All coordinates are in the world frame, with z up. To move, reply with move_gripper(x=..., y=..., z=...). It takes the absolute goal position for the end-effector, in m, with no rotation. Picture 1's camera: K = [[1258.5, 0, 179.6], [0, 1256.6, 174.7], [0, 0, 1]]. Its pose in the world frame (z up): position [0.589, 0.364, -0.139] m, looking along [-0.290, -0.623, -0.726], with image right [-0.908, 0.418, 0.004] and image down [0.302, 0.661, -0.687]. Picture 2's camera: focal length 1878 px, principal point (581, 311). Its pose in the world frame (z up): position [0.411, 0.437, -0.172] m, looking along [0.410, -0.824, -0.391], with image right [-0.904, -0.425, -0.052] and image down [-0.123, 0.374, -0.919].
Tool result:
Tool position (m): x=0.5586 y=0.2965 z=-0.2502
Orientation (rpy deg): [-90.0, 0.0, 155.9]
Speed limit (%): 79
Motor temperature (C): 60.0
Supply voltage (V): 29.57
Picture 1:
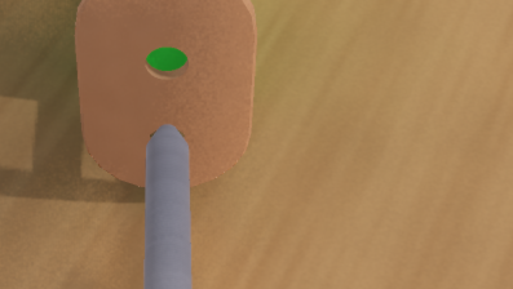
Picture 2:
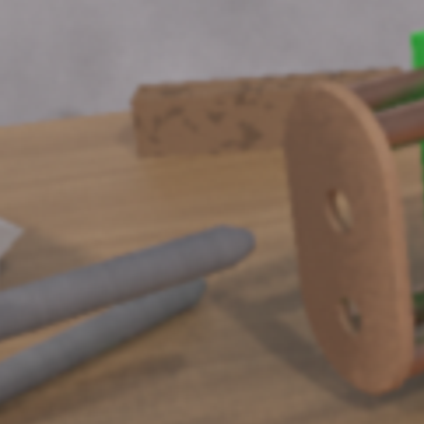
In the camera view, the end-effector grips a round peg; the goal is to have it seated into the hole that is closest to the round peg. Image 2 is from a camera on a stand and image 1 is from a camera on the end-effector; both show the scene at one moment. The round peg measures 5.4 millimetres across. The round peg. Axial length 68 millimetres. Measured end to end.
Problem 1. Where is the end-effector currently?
x=0.5586 y=0.2965 z=-0.2502
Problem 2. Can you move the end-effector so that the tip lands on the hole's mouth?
move_gripper(x=0.5533, y=0.2847, z=-0.2502)
